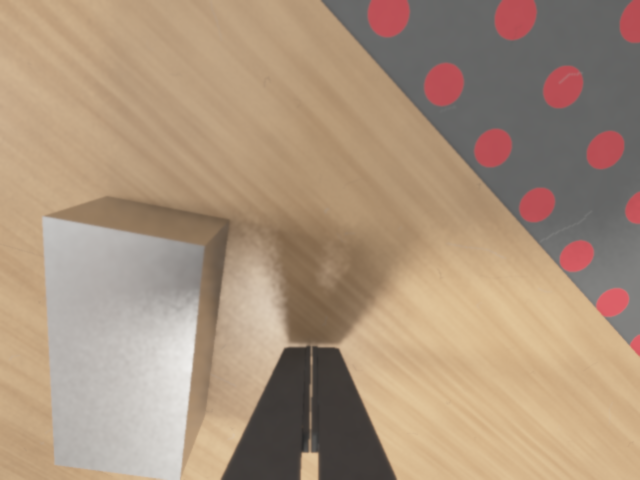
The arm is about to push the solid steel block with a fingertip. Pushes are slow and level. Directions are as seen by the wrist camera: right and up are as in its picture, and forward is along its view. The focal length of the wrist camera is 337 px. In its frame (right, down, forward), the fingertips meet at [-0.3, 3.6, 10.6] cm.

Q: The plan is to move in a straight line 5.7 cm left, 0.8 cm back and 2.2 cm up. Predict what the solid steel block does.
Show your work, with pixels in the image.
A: The push goes from [311, 353] to [116, 285].
In the image, it goes mostly left.
The center of mass is at [143, 340]. Projected to the push's height, it's at [154, 326].
The push's line passes above the center of mass.
Pushing left, above the center of mass, turns it counterclockwise.
Answer: It slides, and turns counterclockwise by about 45° (seen from above).
